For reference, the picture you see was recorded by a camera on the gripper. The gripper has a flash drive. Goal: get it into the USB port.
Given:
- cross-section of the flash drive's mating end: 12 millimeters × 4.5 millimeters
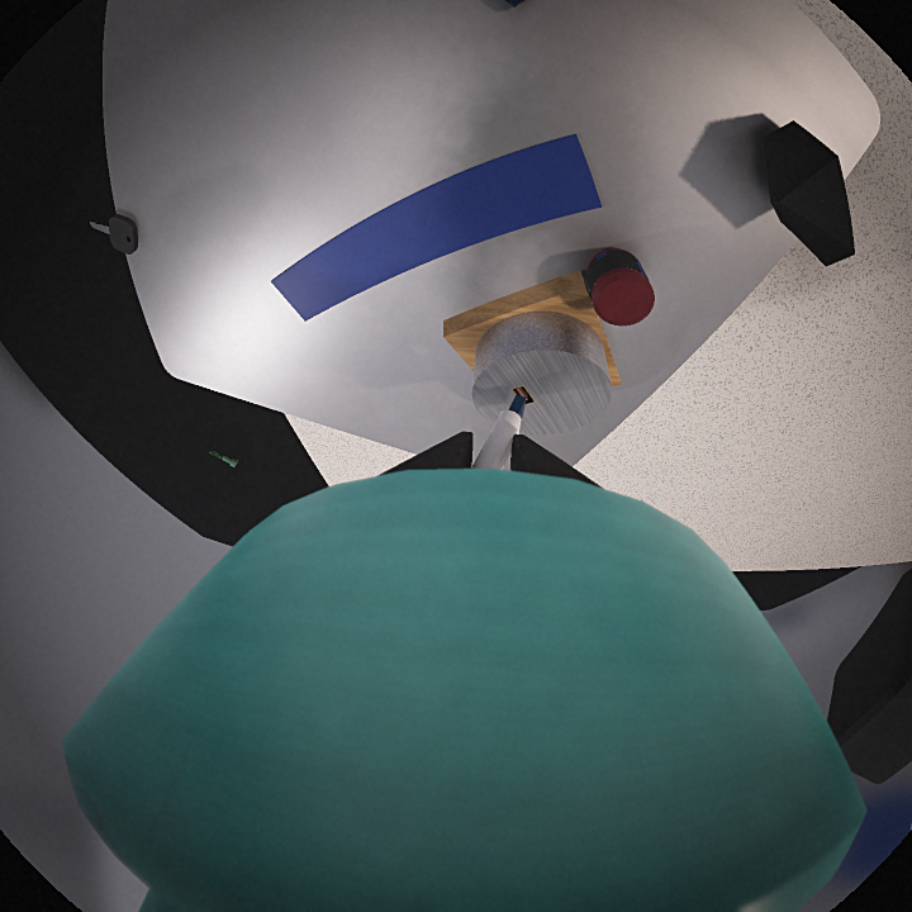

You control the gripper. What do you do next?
Tilt the flash drive's rear end 20° right and 8° to the far side, pivoting on its tip. Roll it 29° counterclockwise, as seen from its rear end. Shift the flash drive 1.7 mm right and 3.5 mm to the far side. Then slide it straight in.

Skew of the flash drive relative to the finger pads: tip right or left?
Right
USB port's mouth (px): (523, 395)
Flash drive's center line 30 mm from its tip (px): (493, 458)
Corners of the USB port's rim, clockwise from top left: (512, 389), (523, 386), (534, 401), (524, 404)
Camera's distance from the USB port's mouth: 16.6 cm
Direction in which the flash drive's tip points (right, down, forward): [0.44, -0.76, 0.47]
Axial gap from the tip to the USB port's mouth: 7.6 mm
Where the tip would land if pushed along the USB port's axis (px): (520, 390)
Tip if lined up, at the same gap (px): (523, 409)
